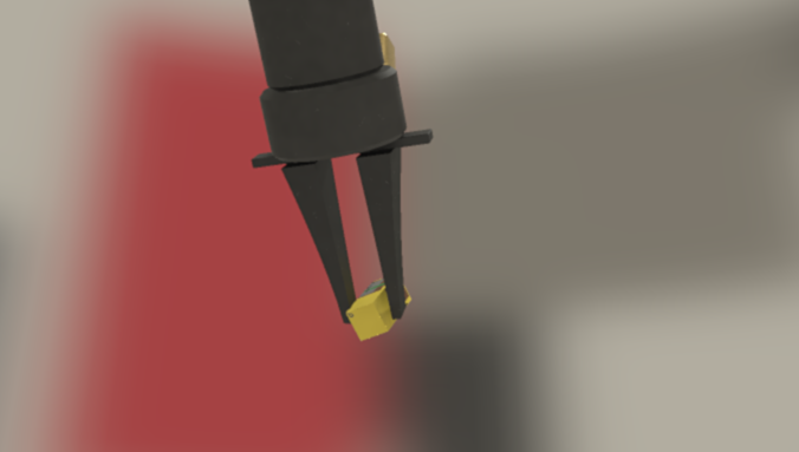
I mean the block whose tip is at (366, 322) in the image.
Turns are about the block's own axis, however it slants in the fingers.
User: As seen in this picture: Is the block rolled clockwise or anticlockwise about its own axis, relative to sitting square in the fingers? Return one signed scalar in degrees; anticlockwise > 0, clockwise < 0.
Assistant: 18
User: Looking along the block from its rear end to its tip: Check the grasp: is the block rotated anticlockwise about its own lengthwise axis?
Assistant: No
